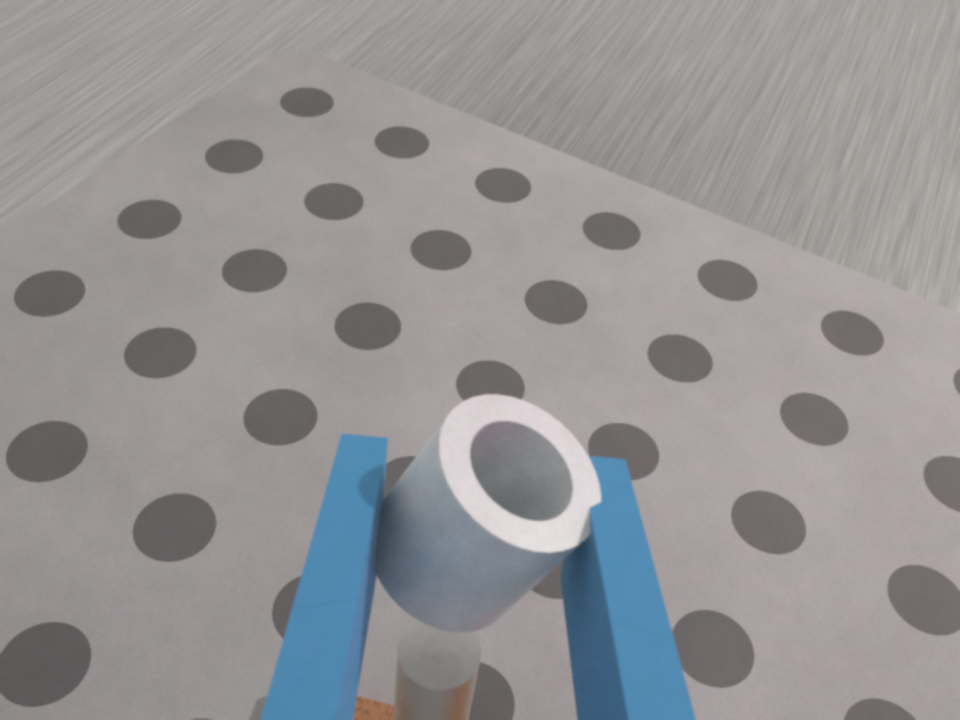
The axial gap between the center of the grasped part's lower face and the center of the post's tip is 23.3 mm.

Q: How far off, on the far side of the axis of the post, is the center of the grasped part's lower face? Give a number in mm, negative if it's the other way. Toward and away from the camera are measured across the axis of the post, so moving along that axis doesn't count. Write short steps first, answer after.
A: Leading end at (443, 555), post at (439, 650)
Gap along the axis ≈ 23.3 mm
Pushed straight on, it lands at (433, 644)
Its miss has a component of 4.4 px further from the camera
Scale that way ≈ 6.67 px/mm
Offset = 4.4 / 6.67 = 0.7 mm
So: 0.7
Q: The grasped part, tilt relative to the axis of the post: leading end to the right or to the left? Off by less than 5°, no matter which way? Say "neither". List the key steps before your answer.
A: Leading end at (443, 555)
10 mm back along its center line: (480, 515)
If it were straight, that would be at (449, 509)
The difference has a component of 32.0 px to the right
At about 8.65 px/mm, that's 32.0 / 8.65 = 3.7 mm
Its upper end leans asin(3.7 / 10) = 22° that way, so its leading end points to the left
So: Left
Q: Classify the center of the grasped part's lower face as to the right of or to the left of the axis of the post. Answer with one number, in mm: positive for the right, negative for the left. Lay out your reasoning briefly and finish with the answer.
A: Leading end at (443, 555), post at (439, 650)
Gap along the axis ≈ 23.3 mm
Pushed straight on, it lands at (433, 644)
Its miss has a component of 7.0 px to the left
Scale that way ≈ 7.18 px/mm
Offset = 7.0 / 7.18 = 1.0 mm
So: -1.0
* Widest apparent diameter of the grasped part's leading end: 165 px
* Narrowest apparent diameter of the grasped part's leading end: 129 px
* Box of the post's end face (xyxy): [397, 612, 480, 689]
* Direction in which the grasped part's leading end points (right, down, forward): [-0.45, 0.60, 0.66]
